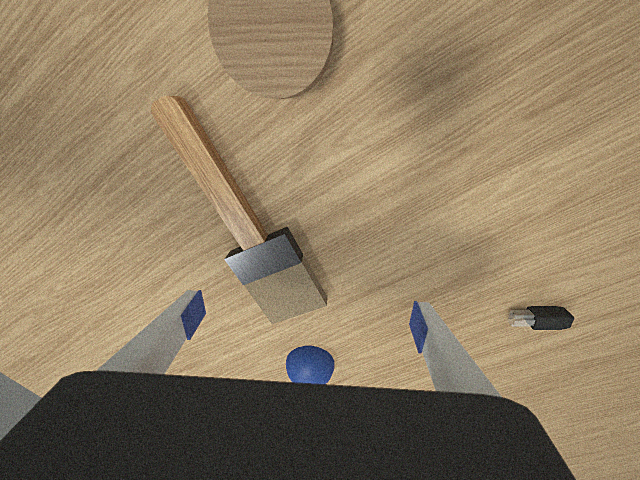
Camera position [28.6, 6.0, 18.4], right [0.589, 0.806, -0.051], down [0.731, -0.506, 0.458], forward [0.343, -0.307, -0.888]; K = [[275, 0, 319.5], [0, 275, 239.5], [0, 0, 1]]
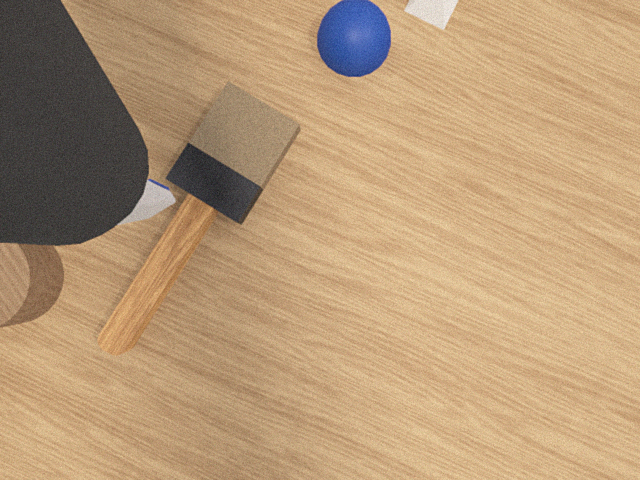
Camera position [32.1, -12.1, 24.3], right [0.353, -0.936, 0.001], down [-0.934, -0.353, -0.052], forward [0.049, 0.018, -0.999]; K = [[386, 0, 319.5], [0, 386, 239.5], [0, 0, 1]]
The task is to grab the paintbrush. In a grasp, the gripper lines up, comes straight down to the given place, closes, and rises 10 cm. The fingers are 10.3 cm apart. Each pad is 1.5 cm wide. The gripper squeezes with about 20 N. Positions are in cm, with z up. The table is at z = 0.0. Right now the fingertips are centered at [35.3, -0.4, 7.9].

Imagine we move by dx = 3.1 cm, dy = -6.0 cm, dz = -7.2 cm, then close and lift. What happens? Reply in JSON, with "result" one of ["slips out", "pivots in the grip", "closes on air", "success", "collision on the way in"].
{"result": "success"}

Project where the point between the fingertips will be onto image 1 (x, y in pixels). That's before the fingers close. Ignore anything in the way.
[280, 304]
